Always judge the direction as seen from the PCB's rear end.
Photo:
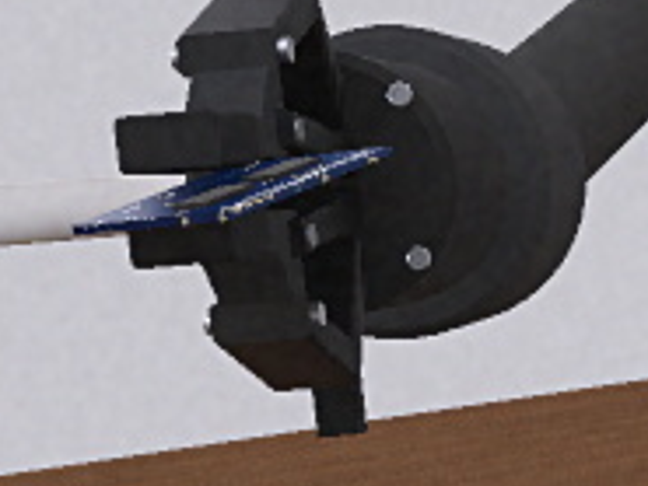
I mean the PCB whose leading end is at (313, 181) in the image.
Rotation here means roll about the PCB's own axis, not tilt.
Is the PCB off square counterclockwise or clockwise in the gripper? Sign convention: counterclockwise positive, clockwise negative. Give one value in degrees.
-15
